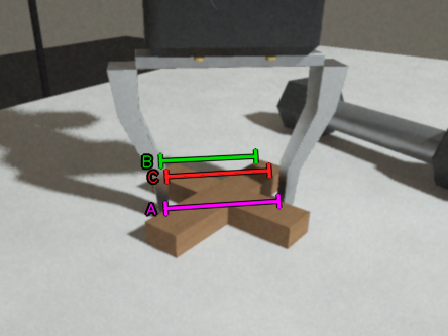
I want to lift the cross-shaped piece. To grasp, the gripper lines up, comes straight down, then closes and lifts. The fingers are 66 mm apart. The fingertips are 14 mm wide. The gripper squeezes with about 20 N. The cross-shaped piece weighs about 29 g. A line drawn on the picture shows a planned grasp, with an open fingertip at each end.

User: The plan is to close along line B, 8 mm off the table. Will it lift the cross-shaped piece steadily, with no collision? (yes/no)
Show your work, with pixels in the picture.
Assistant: Open fingertips: (160, 161) and (256, 156)
Way in: clear.
Between the pads: nothing. They close 8 mm to the side of it.
Answer: no
